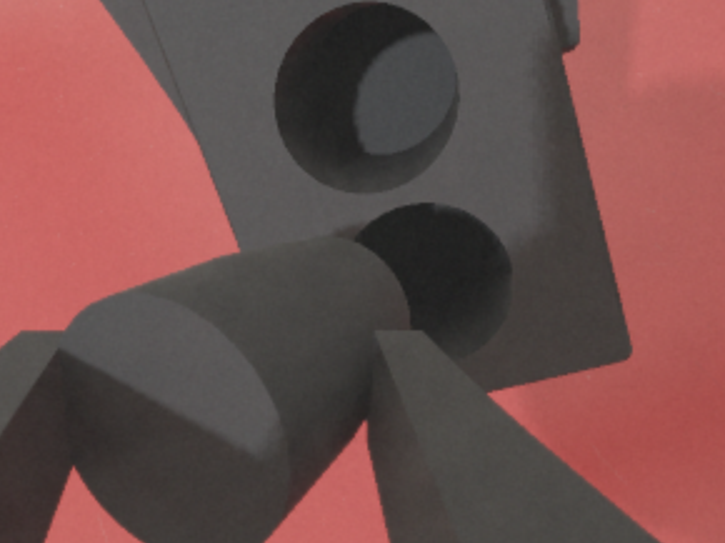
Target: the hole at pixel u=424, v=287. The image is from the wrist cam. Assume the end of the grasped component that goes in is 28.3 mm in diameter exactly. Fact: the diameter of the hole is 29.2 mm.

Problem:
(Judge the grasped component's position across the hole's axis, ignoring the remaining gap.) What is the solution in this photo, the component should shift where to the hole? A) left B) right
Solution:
B
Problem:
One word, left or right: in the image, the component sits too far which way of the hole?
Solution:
left
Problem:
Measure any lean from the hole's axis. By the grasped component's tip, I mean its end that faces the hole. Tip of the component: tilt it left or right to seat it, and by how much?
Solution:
Left by 18.6°
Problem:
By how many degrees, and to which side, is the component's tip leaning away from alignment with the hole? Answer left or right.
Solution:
18.6 degrees, right
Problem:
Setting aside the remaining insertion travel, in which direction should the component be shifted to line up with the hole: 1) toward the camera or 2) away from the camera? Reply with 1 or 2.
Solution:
2
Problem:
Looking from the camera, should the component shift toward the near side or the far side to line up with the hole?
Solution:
Far side
